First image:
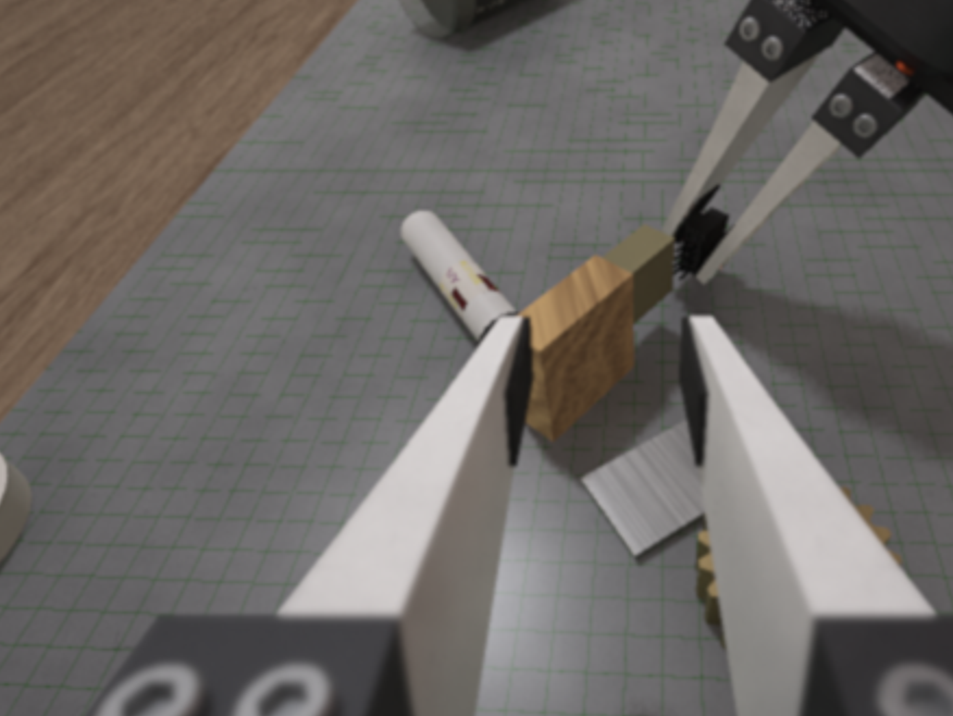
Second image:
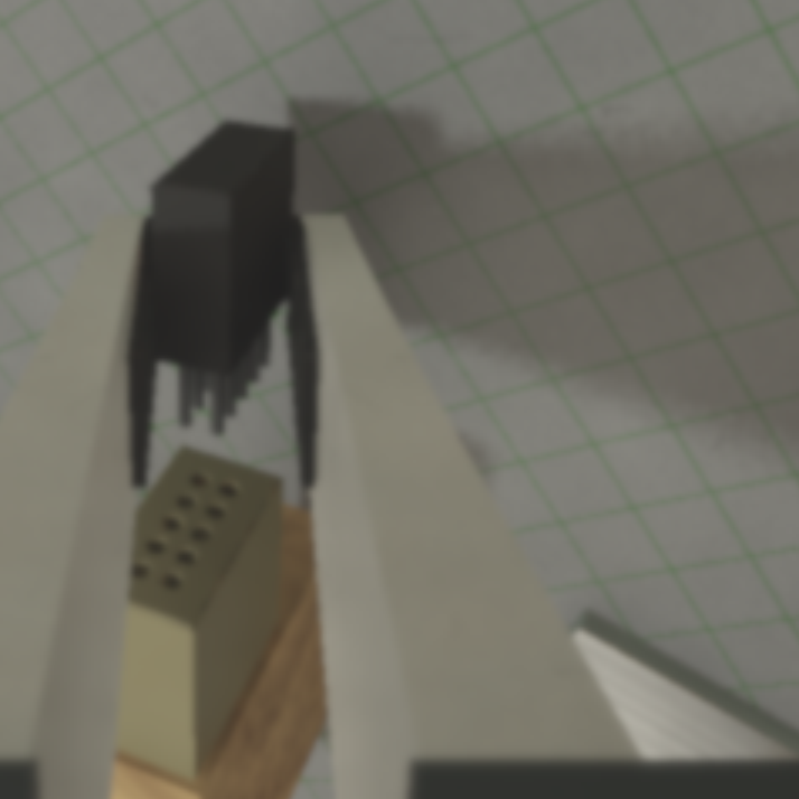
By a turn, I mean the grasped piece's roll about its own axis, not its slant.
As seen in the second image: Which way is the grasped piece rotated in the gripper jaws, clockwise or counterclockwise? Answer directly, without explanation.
Clockwise
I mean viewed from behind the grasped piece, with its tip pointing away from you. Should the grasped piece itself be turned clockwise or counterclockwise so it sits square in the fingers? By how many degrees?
Counterclockwise, 22°
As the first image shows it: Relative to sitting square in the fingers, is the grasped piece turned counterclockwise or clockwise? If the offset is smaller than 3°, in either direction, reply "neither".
Counterclockwise
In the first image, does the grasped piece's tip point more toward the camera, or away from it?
Toward
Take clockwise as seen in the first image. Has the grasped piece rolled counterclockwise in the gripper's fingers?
Yes
